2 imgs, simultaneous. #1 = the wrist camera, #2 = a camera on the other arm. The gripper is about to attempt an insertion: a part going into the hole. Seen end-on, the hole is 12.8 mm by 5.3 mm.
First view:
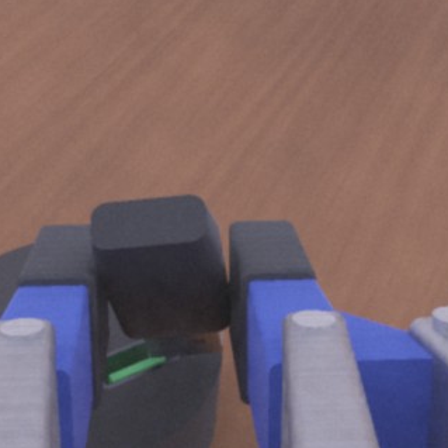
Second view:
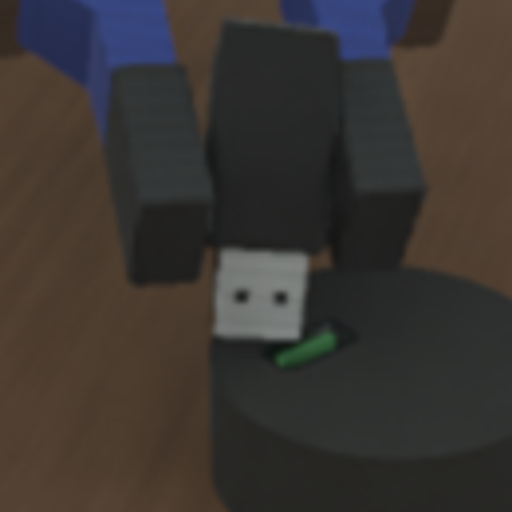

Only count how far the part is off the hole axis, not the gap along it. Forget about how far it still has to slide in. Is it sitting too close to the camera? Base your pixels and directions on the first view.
No
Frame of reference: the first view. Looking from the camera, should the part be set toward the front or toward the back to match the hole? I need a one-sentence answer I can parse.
It should be set toward the front.
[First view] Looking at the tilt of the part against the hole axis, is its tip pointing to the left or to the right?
right
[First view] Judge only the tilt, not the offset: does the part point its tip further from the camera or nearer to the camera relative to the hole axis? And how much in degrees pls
18° further
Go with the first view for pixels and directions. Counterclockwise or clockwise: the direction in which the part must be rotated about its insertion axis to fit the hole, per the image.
counterclockwise
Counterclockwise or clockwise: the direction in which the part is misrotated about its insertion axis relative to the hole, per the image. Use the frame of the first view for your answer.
clockwise
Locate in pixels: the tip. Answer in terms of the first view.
(186, 342)
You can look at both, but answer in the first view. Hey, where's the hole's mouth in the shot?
(134, 360)
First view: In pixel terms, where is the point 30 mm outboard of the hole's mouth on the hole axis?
(135, 225)
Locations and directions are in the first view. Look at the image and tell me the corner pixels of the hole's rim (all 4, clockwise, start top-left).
(92, 363), (161, 334), (176, 356), (106, 386)
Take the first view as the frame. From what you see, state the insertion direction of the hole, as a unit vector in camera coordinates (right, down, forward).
[-0.06, 0.74, 0.67]
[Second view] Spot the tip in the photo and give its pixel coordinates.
(253, 335)
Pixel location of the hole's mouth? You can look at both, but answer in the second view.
(310, 344)
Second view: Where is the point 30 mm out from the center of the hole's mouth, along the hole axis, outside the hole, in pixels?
(314, 146)
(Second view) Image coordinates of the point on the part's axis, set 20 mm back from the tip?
(266, 187)
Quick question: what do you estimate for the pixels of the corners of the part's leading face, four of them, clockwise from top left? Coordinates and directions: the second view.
(206, 329), (291, 333), (300, 341), (213, 337)
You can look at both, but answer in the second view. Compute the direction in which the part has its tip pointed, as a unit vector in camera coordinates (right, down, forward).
[-0.13, 0.93, 0.33]
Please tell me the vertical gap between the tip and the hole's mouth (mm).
3.2
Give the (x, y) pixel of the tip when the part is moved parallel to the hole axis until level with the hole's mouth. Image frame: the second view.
(253, 355)
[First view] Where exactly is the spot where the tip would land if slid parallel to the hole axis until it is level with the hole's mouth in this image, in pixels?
(185, 355)
